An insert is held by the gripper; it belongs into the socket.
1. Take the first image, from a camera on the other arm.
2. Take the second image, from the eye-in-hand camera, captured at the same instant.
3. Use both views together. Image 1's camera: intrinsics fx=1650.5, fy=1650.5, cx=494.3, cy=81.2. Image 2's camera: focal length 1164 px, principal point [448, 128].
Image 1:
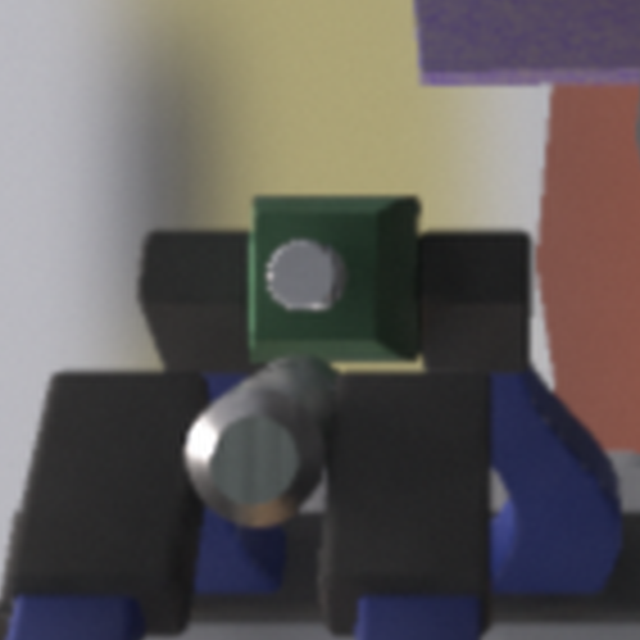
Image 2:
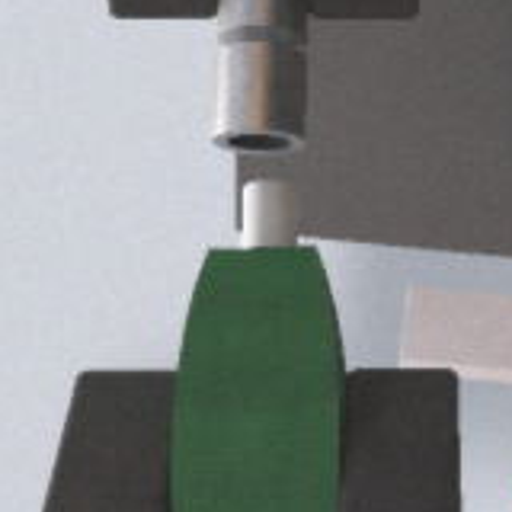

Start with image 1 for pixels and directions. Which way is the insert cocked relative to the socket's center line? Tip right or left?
Left
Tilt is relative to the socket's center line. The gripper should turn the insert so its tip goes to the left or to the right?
So the tip goes to the right.
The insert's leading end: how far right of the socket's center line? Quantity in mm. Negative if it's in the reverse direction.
0
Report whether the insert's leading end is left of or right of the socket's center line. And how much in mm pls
0 mm
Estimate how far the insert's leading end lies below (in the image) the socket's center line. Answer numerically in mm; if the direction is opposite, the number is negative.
-10
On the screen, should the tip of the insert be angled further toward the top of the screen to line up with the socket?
No
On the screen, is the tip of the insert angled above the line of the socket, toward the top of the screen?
Yes
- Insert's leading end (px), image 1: [301, 275]
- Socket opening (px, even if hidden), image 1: [300, 411]
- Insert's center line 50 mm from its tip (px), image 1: [371, 281]
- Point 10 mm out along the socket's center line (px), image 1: [315, 395]
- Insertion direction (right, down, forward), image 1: [0.00, -0.08, -1.00]
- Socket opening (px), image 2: [258, 142]
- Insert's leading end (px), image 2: [270, 187]
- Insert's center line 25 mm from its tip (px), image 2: [267, 459]
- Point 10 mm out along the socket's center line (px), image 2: [254, 255]
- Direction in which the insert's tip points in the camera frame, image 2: [-0.04, -0.94, 0.33]
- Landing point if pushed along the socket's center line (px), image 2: [270, 170]
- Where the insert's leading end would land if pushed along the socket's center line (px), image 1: [299, 276]
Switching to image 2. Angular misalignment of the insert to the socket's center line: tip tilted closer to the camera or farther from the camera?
Farther
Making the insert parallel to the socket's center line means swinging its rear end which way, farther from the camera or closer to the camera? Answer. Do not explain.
Farther
